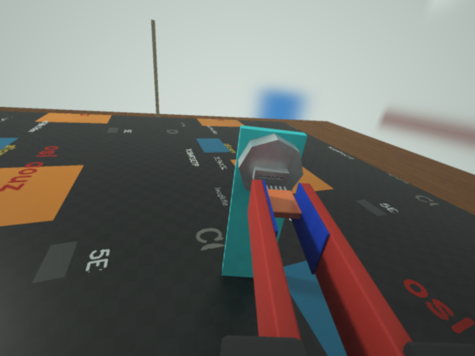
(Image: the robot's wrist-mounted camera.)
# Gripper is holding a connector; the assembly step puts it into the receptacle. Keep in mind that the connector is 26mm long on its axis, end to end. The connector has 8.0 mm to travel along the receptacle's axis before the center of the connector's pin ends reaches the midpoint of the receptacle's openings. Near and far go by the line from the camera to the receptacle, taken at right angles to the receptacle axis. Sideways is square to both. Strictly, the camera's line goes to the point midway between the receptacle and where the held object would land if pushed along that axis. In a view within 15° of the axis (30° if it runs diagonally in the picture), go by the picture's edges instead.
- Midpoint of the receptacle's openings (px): (271, 177)
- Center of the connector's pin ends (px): (273, 186)
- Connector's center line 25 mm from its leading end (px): (283, 214)
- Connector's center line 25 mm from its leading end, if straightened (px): (282, 214)
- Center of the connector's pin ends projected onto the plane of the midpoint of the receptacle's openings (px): (270, 179)
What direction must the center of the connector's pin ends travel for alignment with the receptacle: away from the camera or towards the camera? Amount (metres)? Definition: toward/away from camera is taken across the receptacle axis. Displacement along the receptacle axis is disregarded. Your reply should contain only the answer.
Towards, 0.001 m
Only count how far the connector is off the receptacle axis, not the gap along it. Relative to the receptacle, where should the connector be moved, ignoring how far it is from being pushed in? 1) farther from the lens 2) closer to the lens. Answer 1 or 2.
2
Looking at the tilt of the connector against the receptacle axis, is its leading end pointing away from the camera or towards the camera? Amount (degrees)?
Towards, 1°
